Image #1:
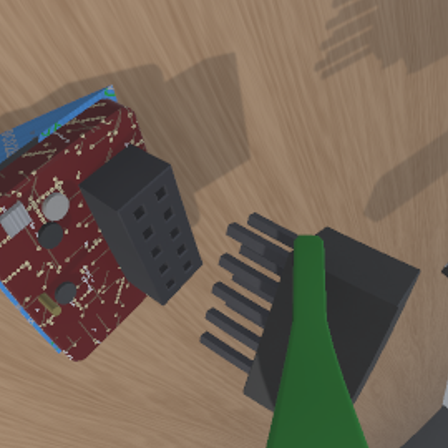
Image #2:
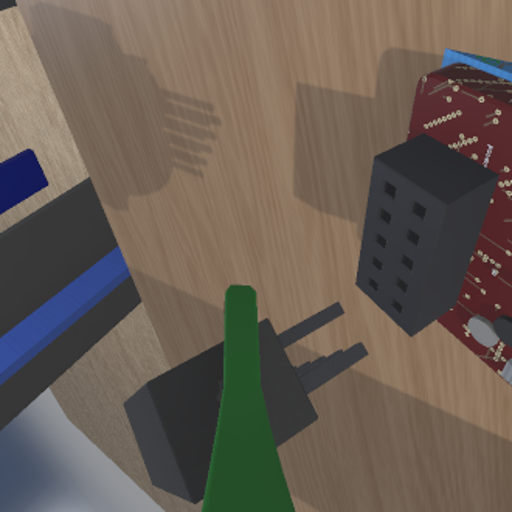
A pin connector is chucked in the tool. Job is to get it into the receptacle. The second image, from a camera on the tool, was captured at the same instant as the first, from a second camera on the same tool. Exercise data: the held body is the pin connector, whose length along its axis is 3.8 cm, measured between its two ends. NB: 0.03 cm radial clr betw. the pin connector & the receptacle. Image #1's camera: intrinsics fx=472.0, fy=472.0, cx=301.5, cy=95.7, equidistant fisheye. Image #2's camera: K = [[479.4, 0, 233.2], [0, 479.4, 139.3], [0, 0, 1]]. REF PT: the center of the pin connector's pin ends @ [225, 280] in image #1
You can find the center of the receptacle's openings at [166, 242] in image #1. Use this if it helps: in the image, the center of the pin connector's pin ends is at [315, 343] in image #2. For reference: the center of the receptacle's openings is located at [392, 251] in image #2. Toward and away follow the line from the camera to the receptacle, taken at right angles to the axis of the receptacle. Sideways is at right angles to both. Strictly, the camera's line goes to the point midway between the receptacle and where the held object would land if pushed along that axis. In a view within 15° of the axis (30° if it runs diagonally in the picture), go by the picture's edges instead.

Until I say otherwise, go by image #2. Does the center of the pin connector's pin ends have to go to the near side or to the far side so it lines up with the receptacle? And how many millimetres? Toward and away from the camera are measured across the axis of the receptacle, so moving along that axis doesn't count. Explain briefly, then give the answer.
Image #2: leading end at [315, 343], receptacle at [392, 251]
Image #1: leading end at [225, 280], receptacle at [166, 242]
Let g be the gap along the axis, d the offset away from image #2's camera, and s the offset downward in image #2
s ≈ 7.7 mm
In image #2 it looks 24.5 mm out along the axis: 0.82 g + 0.57 d - 0.02 s = 24.5
In image #1 it looks 16.1 mm out along the axis: 0.82 g - 0.36 d - 0.44 s = 16.1
Solving: g = 26.2 mm, d = 5.6 mm
Answer: near side, 5.6 mm
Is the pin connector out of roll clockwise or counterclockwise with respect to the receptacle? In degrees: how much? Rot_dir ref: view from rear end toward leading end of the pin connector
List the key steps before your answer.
Across its leading end, its midline runs from [303, 320] to [328, 367]
Matched to the receptacle, that would run from [300, 325] to [331, 362]
So it's rolled about 29° clockwise
Answer: clockwise, 29 degrees
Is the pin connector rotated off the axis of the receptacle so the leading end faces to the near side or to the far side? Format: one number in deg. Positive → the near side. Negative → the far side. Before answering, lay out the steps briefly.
If it were straight, the pin connector would be seen about 68° from end-on
It's seen about 64° from end-on
Its rear end leans 68 - 64 = 4° to the near side, so its leading end points to the far side
Answer: -4
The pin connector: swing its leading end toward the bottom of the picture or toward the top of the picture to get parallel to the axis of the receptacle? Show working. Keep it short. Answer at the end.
Leading end at [315, 343]
30 mm back along its center line: [191, 417]
If it were straight, that would be at [192, 423]
The difference has a component of 5.5 px toward the top of the picture
At about 5.87 px/mm, that's 5.5 / 5.87 = 0.9 mm
Its rear end leans asin(0.9 / 30) = 2° that way, so its leading end points toward the bottom of the picture
Answer: up
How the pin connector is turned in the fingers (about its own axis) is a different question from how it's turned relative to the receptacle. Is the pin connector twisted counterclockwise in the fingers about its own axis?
no
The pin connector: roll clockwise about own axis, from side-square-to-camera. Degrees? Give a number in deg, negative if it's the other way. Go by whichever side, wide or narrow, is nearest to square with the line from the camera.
+3
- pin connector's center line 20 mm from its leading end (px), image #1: [298, 323]
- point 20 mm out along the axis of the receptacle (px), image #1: [222, 275]
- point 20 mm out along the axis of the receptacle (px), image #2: [326, 291]
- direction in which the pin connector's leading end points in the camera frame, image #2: [0.85, -0.27, 0.46]
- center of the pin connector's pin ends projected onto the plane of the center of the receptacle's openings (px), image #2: [401, 287]
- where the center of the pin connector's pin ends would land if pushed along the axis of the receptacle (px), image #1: [147, 233]
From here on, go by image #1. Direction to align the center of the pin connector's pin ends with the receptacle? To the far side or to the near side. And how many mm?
far side, 9.5 mm
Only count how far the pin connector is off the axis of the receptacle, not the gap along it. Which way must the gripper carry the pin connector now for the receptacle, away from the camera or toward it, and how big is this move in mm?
Away from the camera, 9.5 mm.
